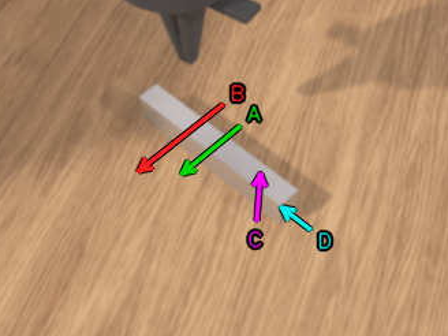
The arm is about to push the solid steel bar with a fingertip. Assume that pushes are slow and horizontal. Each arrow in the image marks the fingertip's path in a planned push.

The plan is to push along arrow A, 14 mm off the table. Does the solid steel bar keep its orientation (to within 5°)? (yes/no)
no
